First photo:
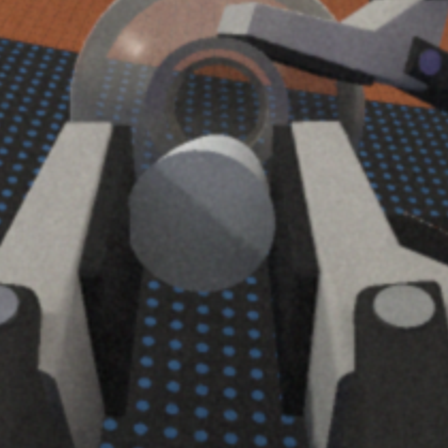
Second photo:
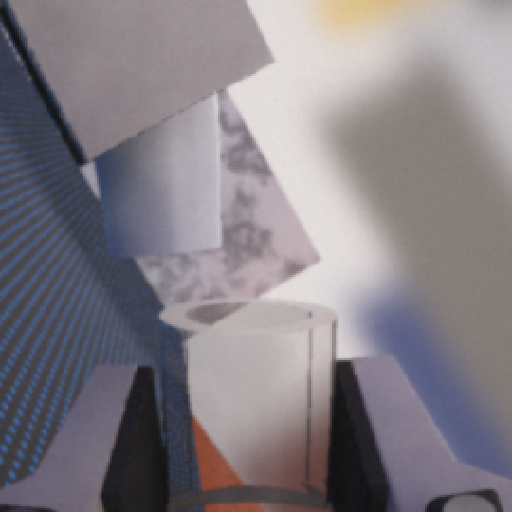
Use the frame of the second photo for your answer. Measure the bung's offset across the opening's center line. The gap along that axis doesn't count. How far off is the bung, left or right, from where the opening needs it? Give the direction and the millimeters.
10 mm left
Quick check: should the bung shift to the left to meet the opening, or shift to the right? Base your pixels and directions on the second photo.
It should shift to the right.
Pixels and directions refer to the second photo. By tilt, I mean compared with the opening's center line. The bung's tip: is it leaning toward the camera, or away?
toward
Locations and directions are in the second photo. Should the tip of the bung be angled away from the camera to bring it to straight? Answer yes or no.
yes
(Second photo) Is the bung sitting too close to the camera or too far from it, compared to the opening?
Too close
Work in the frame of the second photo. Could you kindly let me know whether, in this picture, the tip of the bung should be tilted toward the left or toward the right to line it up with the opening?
The tip should be tilted toward the left.
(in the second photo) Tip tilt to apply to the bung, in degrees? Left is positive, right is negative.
+5°
